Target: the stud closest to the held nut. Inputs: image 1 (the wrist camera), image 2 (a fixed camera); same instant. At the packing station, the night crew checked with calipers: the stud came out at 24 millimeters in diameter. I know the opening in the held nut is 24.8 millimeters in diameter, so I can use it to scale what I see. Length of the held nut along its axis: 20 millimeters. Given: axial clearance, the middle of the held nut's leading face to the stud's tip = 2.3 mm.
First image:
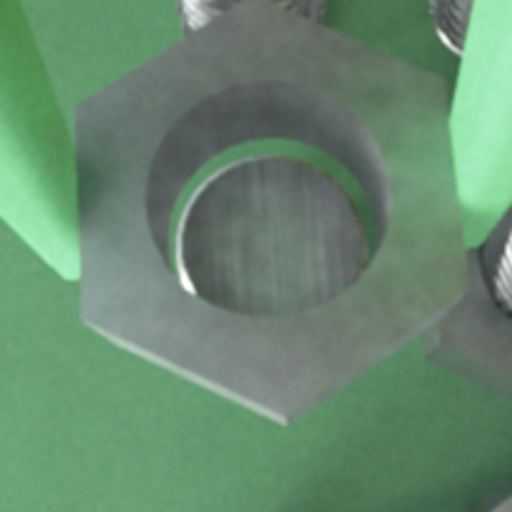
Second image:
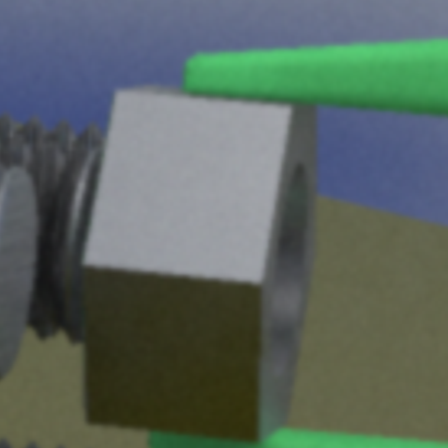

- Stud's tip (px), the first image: [270, 244]
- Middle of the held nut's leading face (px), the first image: [272, 237]
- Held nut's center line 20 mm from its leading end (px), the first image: [268, 196]
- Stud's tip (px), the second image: [96, 246]
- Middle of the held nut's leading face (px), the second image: [116, 251]
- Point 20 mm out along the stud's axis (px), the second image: [266, 266]
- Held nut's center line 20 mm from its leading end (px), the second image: [286, 268]
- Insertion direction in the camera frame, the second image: [-0.96, -0.11, 0.25]
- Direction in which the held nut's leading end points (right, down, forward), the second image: [-0.96, -0.10, 0.25]
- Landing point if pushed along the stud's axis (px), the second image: [96, 249]
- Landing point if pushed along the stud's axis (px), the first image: [273, 241]
